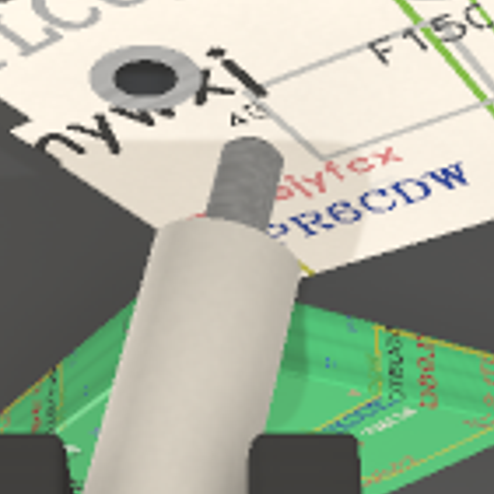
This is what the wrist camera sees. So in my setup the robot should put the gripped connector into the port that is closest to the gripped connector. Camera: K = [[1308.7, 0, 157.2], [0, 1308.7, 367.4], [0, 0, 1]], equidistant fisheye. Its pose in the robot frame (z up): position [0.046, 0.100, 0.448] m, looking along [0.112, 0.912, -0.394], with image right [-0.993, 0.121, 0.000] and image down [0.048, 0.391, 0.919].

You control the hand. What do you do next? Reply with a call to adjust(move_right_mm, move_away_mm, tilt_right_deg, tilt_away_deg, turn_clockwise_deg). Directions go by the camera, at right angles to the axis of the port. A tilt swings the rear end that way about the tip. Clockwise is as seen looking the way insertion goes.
adjust(-9.5, -0.7, 14, 0, 0)
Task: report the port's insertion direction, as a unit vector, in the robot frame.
[0.00, 0.00, -1.00]
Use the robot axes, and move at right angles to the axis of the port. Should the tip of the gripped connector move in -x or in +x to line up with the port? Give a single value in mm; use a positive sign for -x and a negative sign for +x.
-9
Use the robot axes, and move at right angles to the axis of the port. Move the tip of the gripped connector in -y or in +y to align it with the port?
-y
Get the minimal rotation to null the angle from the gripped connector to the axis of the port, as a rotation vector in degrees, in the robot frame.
[-1, -14, 0]
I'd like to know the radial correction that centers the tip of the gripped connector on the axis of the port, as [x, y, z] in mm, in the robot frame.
[9.4, -1.5, 0.0]
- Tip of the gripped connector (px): (254, 148)
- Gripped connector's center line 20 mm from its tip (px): (202, 354)
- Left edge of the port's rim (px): (113, 79)
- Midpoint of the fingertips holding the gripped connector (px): (157, 477)
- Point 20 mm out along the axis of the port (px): (144, 276)
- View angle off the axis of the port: 54°
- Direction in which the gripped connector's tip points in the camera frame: [0.24, -0.90, 0.37]
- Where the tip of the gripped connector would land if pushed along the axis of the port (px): (251, 81)
